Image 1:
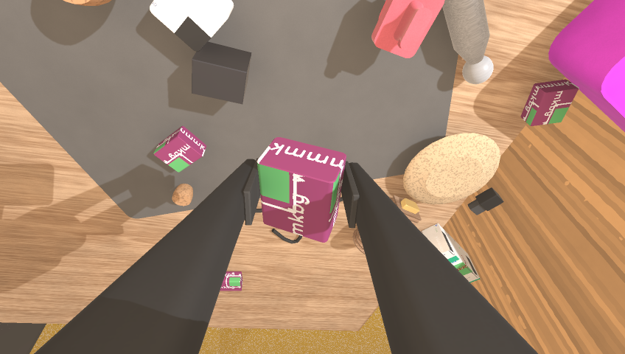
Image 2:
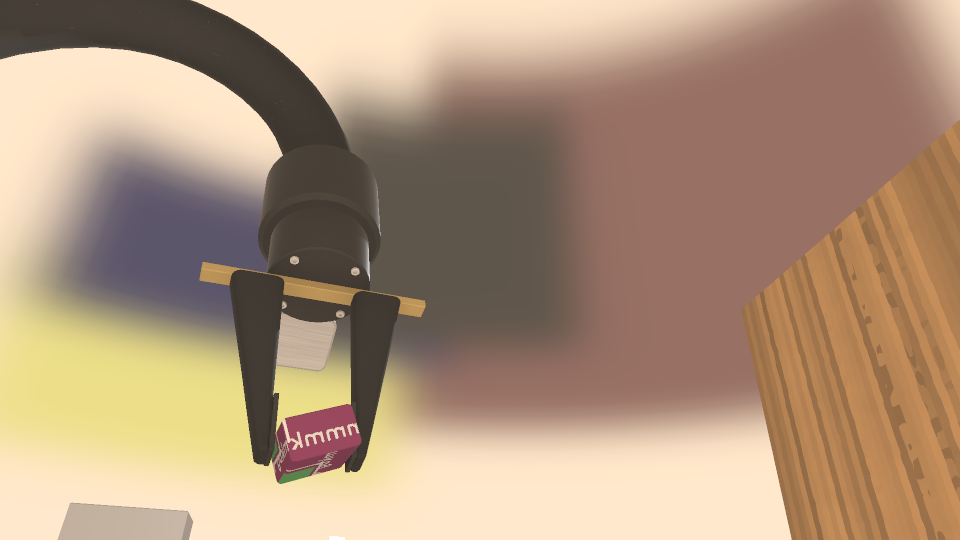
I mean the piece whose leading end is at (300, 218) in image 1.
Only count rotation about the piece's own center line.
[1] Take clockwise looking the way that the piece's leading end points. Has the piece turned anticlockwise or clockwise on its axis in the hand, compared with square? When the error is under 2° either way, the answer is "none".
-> clockwise
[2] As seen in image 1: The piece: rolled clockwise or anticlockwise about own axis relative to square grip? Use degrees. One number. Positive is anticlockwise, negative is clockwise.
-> -20
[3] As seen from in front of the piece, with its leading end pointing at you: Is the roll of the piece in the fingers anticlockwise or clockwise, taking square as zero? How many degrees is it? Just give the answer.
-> 20° anticlockwise
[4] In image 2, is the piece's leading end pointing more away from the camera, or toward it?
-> toward
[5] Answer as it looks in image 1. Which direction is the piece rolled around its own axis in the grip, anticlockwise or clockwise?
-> clockwise
